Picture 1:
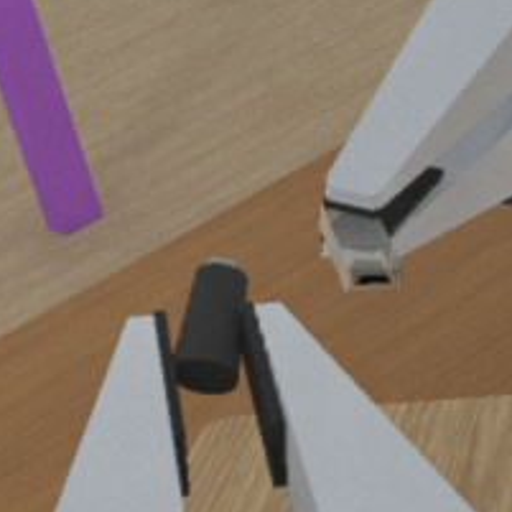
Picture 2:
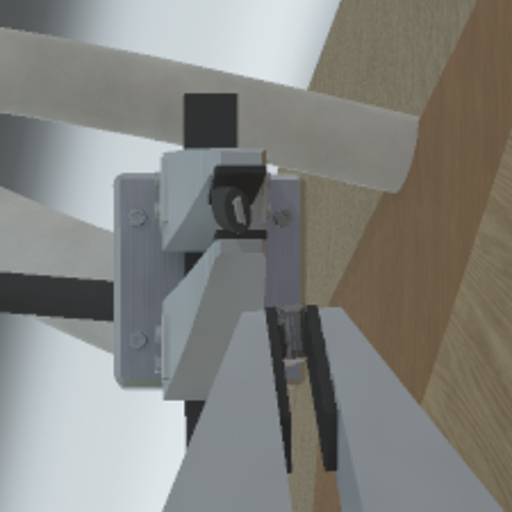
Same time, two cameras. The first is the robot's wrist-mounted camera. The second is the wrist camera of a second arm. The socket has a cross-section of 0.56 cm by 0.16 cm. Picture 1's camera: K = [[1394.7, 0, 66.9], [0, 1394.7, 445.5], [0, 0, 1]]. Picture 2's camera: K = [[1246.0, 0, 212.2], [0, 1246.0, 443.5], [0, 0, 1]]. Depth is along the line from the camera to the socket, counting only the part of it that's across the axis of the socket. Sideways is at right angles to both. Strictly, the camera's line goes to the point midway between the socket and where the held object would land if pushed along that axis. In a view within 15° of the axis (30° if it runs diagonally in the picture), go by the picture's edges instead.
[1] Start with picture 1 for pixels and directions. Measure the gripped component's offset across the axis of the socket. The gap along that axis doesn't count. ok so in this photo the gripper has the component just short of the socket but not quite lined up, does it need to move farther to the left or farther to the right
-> farther to the right
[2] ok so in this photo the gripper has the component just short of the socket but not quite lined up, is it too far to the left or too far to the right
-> too far to the left
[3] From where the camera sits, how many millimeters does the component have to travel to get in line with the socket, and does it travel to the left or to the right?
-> 19.8 mm, to the right
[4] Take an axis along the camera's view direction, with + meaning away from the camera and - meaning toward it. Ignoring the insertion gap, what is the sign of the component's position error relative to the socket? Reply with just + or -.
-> -
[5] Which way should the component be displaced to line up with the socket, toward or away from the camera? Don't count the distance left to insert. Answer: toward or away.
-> away
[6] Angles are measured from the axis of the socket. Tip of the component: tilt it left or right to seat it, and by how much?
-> Left by 10°
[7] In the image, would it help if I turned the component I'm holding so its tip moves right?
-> No
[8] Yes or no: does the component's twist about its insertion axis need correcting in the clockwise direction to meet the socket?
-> No
